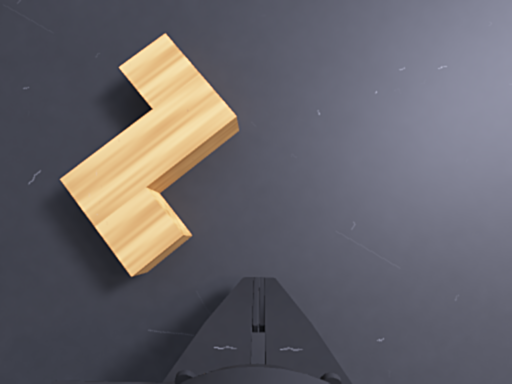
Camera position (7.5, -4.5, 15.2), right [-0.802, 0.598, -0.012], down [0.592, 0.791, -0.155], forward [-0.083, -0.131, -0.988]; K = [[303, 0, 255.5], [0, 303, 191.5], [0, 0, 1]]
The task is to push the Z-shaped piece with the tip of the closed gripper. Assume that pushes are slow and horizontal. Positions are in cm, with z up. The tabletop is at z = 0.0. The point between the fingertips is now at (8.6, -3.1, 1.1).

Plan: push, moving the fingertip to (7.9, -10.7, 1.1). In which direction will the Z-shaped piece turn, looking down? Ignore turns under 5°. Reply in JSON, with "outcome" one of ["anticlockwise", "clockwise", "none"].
{"outcome": "anticlockwise"}

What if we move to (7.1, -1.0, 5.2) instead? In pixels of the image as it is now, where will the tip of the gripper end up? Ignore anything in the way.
(335, 324)

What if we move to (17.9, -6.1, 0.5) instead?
(56, 349)
